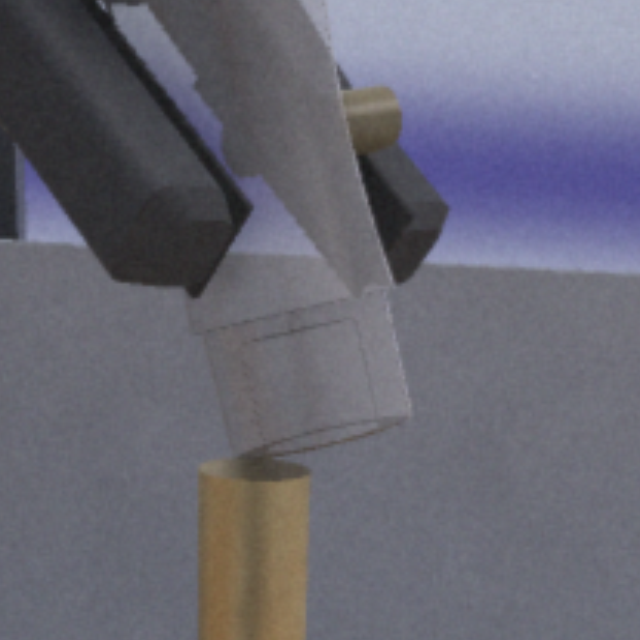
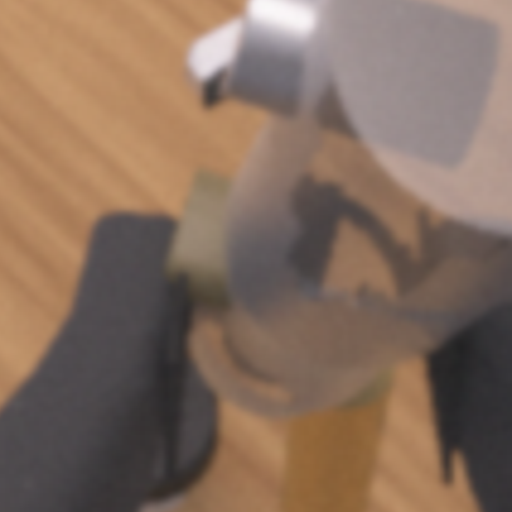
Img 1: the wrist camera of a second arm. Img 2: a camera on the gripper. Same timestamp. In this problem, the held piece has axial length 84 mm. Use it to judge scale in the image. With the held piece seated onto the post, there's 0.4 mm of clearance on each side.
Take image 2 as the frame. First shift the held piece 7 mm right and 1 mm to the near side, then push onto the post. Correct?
No. Swing the held piece's tail end 9° left and 14° to the far side, pivoting on its bottom. Then make that move, and push it straight on.
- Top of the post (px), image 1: (255, 469)
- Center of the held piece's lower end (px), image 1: (323, 437)
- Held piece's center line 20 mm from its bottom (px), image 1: (266, 203)
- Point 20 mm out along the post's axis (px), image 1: (259, 225)
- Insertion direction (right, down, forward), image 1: [-0.06, 0.94, 0.32]
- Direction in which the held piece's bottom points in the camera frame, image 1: [0.22, 0.94, 0.26]
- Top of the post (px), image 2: (345, 359)
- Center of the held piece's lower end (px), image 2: (276, 328)
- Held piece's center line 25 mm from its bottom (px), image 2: (323, 273)
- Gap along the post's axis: 2 mm
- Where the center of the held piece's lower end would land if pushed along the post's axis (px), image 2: (275, 339)
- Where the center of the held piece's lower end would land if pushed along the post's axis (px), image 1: (322, 463)
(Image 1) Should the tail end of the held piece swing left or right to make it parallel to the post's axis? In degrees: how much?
Right, 16°
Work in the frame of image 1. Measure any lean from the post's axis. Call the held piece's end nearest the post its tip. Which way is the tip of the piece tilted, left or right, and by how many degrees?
Right, 16 degrees
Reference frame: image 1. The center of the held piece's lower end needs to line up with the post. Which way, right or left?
Left
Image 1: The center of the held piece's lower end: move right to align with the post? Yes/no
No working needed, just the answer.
No
